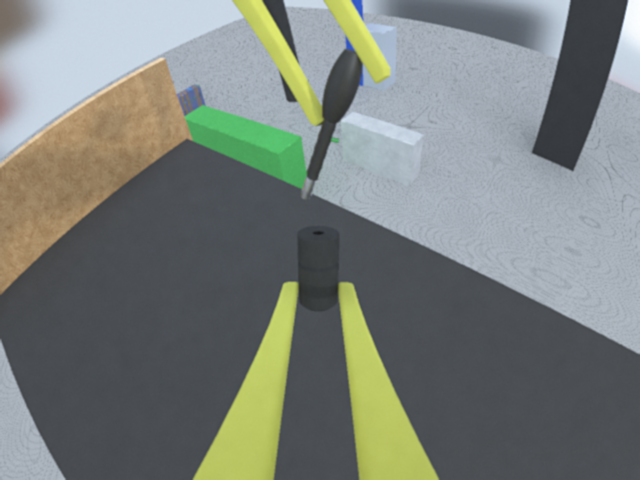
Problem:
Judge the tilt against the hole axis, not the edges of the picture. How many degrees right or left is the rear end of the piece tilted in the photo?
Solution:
16° right.
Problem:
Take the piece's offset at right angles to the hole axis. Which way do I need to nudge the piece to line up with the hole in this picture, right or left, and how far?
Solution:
Right, 5 mm
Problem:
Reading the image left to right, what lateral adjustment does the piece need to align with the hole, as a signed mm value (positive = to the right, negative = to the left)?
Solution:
+5 mm
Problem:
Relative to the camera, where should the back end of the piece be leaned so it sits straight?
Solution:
Away from the camera
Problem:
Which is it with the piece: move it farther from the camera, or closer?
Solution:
Move it closer to the camera, 5 mm.
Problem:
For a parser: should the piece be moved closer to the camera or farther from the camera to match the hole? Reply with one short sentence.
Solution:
It should be moved closer to the camera.
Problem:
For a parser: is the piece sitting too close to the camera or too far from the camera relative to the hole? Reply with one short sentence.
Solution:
It is too far from the camera.
